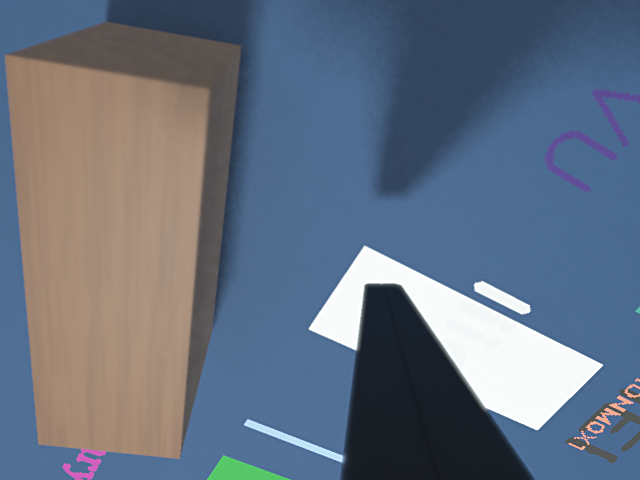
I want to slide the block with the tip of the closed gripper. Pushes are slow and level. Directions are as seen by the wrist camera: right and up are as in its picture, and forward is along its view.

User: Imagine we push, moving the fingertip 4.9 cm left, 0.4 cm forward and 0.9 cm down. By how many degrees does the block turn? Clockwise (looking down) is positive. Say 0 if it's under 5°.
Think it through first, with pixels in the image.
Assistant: The push goes from [380, 294] to [153, 336].
In the image, it goes mostly left.
The center of mass is at [142, 239]. Projected to the push's height, it's at [133, 254].
The push's line passes below the center of mass.
Pushing left, below the center of mass, turns it clockwise.
Answer: 22

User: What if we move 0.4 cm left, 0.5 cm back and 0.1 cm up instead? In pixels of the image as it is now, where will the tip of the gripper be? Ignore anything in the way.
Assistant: [365, 294]
